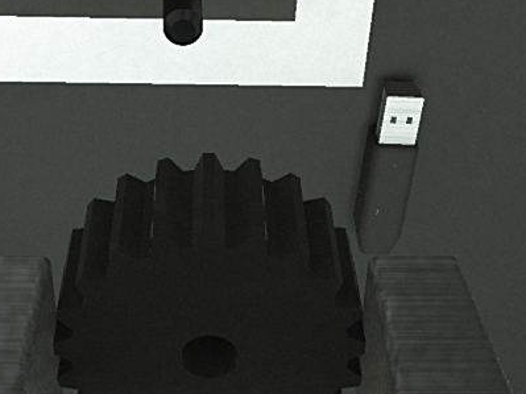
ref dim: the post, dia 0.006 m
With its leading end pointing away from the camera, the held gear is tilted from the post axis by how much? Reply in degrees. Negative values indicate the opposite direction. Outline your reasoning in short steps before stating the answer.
Leading end at (209,274)
10 mm back along its center line: (209,331)
If it were straight, that would be at (212,331)
The difference has a component of 0.1 px nearer to the camera
At about 6.76 px/mm, that's 0.1 / 6.76 = 0.0 mm
Its back end leans asin(0.0 / 10) = 0° that way
Final answer: 0

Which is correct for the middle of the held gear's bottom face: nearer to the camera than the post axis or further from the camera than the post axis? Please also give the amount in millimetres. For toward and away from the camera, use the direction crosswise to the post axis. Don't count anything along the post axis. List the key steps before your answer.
Leading end at (209,274), post at (183,31)
Gap along the axis ≈ 43.6 mm
Pushed straight on, it lands at (199,93)
Its miss has a component of 62.7 px further from the camera
Scale that way ≈ 6.03 px/mm
Offset = 62.7 / 6.03 = 10.4 mm
Final answer: Further, 10.4 mm

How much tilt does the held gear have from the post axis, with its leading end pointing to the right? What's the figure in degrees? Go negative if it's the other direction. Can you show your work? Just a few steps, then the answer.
Leading end at (209,274)
10 mm back along its center line: (209,331)
If it were straight, that would be at (212,331)
The difference has a component of 3.0 px to the left
At about 9.02 px/mm, that's 3.0 / 9.02 = 0.3 mm
Its back end leans asin(0.3 / 10) = 2° that way, so its leading end points to the right
Final answer: 2

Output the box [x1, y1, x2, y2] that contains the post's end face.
[170, 19, 195, 42]

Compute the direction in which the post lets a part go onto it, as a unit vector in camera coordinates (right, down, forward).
[-0.03, -0.58, 0.81]

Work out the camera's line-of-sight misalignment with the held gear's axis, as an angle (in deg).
39°

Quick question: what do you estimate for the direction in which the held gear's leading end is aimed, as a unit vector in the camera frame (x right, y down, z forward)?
[0.00, -0.58, 0.81]

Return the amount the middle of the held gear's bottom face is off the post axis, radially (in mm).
10.6 mm
